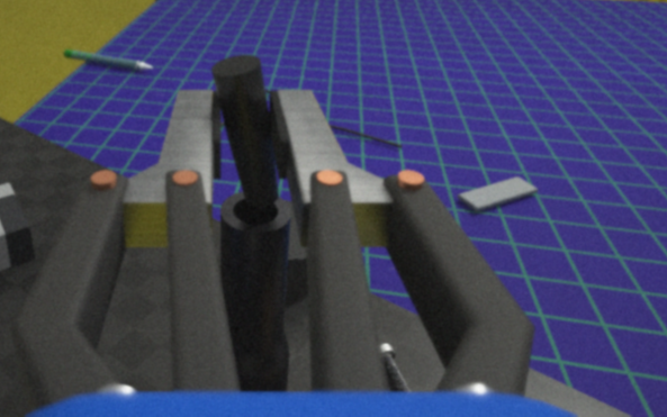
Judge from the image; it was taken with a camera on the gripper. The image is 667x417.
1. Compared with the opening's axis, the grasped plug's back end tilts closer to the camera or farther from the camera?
closer
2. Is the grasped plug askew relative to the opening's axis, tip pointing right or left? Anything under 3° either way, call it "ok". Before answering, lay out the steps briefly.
Tip at (261, 196)
30 mm back along its center line: (242, 100)
If it were straight, that would be at (265, 97)
The difference has a component of 22.7 px left
At about 3.96 px/mm, that's 22.7 / 3.96 = 5.7 mm
Its back end leans asin(5.7 / 30) = 11° that way, so its tip points right
Answer: right
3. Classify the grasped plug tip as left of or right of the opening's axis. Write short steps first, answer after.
Tip at (261, 196), opening at (255, 210)
Gap along the axis ≈ 4.2 mm
Pushed straight in, it lands at (261, 209)
Its miss has a component of 5.9 px right
Scale that way ≈ 3.63 px/mm
Offset = 5.9 / 3.63 = 1.6 mm
Answer: right
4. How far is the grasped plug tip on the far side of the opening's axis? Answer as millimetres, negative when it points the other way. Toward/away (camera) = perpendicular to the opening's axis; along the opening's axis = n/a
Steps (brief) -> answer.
Tip at (261, 196), opening at (255, 210)
Gap along the axis ≈ 4.2 mm
Pushed straight in, it lands at (261, 209)
Its miss has a component of 1.0 px farther from the camera
Scale that way ≈ 2.17 px/mm
Offset = 1.0 / 2.17 = 0.5 mm
Answer: 0.5
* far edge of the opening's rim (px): (256, 197)
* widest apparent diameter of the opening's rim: 45 px
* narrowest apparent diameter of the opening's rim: 27 px
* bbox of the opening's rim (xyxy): [232, 197, 278, 224]
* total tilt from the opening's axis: 11°
